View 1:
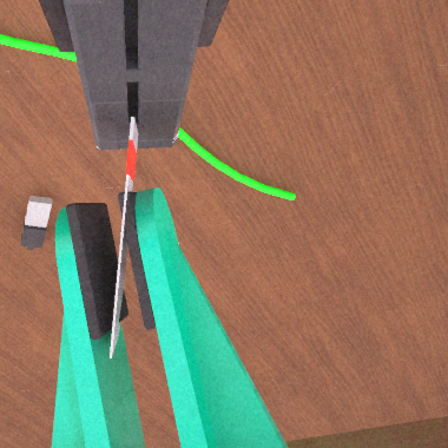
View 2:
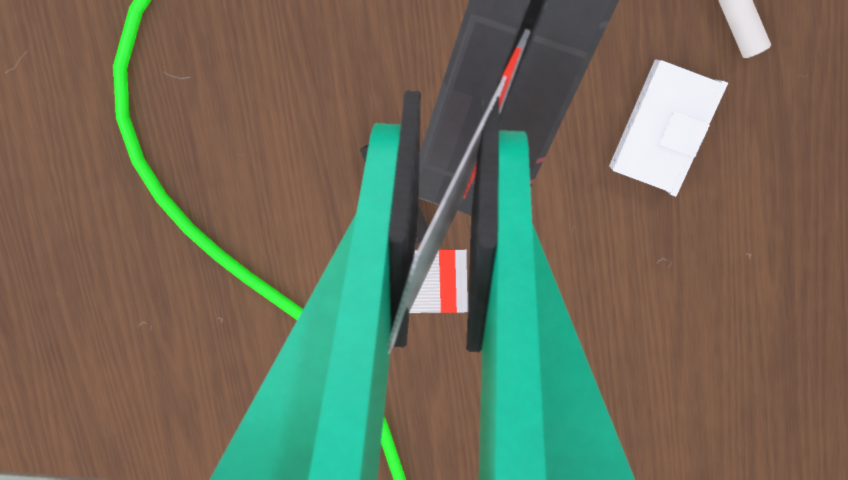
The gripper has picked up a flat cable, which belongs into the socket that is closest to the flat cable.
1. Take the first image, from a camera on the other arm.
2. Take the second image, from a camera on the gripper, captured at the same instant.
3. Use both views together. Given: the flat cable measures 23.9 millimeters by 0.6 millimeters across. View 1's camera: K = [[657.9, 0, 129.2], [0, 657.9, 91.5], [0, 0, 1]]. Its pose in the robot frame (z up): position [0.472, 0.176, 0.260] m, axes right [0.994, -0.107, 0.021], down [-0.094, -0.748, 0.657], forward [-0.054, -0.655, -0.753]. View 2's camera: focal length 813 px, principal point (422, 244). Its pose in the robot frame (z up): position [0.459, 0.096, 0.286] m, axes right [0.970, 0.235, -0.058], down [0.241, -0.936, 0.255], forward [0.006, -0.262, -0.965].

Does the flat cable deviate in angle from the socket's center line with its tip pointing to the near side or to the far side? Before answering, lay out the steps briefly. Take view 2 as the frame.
Tip at (503, 96)
30 mm back along its center line: (429, 251)
If it were straight, that would be at (471, 239)
The difference has a component of 24.7 px to the far side
At about 6.16 px/mm, that's 24.7 / 6.16 = 4.0 mm
Its rear end leans asin(4.0 / 30) = 8° that way, so its tip points to the near side
So: near side
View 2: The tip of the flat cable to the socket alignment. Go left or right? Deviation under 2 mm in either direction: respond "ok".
ok
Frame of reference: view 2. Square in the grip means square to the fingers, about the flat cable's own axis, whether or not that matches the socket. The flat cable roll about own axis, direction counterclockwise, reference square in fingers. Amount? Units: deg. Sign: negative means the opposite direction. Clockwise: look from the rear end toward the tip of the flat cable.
-10
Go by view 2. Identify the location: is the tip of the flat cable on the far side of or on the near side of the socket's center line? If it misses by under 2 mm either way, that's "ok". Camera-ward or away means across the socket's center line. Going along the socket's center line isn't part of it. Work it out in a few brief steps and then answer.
View 2: tip at (503, 96), socket at (518, 51)
View 1: tip at (135, 126), socket at (133, 106)
Let g be the gap along the axis, d the offset away from view 2's camera, and s the offset to the right in view 2
s ≈ -0.6 mm
In view 2 it looks 6.5 mm out along the axis: 0.5 g + 0.87 d = 6.5
In view 1 it looks 3.8 mm out along the axis: 0.95 g + 0.31 d - 0.04 s = 3.8
Solving: g = 1.9 mm, d = 6.4 mm
So: far side
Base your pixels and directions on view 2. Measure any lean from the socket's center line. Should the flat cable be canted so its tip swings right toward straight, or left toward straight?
Left
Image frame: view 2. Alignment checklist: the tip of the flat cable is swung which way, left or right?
right
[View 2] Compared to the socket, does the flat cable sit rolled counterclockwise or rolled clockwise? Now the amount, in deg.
1° counterclockwise
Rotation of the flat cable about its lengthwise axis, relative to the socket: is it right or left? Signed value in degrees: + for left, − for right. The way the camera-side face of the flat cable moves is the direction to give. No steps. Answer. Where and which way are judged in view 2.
1
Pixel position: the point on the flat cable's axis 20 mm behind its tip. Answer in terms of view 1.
(125, 232)
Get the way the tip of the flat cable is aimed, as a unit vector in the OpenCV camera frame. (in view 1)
[0.09, -0.98, 0.18]
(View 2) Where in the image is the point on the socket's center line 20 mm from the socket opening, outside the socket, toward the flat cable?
(500, 135)
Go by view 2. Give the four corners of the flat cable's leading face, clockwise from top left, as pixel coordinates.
(524, 31), (529, 33), (486, 151), (482, 150)
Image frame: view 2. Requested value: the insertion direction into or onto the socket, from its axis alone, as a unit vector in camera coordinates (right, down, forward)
[0.19, -0.67, 0.71]
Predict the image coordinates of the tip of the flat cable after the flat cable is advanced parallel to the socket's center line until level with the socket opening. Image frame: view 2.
(505, 89)
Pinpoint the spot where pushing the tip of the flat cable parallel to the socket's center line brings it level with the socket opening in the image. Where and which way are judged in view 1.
(134, 116)
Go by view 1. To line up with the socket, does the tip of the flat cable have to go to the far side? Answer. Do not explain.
no
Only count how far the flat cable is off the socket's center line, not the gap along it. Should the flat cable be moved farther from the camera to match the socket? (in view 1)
No
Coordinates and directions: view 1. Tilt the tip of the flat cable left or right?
Left
